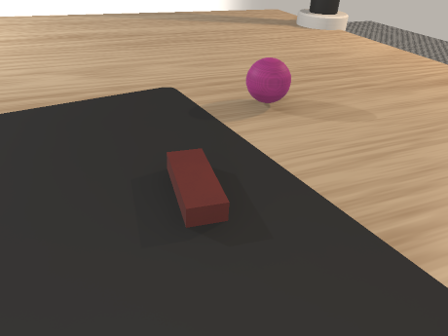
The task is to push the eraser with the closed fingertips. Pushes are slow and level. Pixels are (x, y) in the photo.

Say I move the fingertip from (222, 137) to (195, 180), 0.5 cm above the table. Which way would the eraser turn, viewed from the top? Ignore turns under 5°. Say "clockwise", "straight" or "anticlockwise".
anticlockwise
